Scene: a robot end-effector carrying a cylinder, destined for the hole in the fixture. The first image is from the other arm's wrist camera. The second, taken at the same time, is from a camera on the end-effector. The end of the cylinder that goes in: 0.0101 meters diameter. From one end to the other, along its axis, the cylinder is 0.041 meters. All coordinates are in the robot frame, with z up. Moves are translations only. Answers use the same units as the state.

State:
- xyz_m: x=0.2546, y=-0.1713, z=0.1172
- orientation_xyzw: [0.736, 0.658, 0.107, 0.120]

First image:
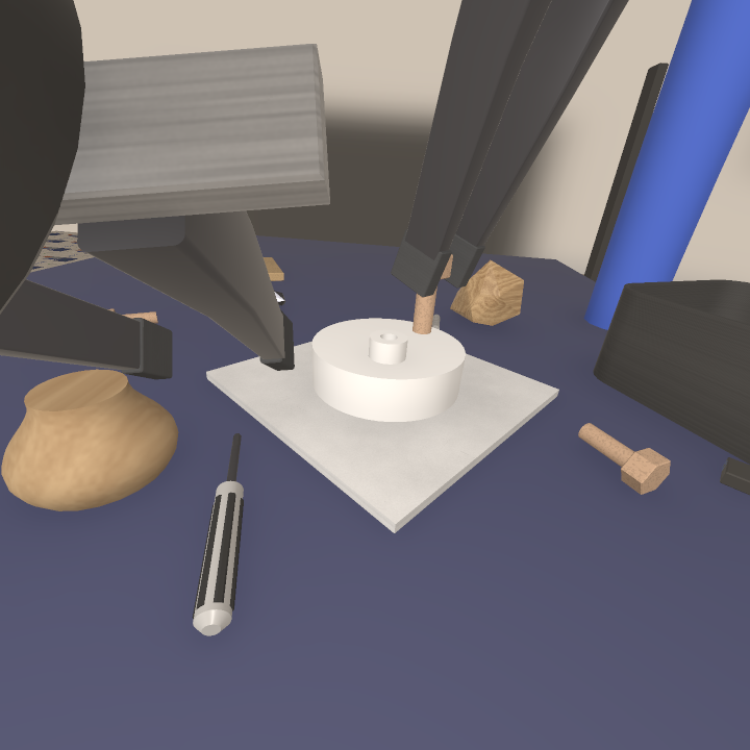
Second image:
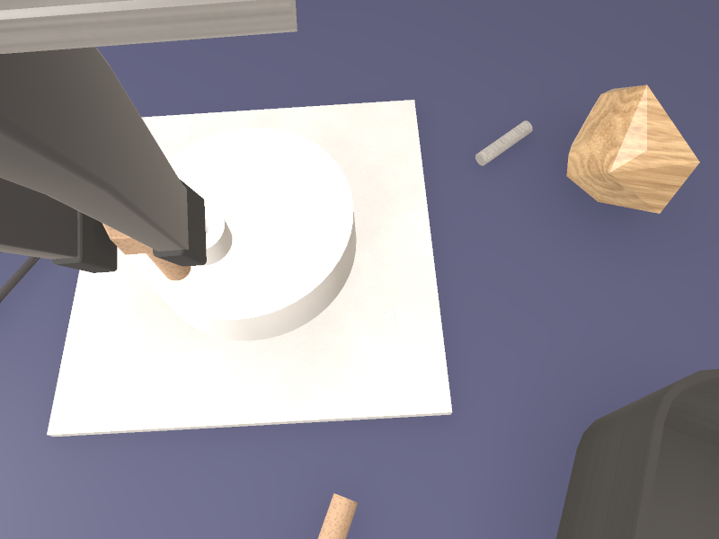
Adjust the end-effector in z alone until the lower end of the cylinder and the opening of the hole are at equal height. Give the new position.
x=0.2546, y=-0.1713, z=0.1055
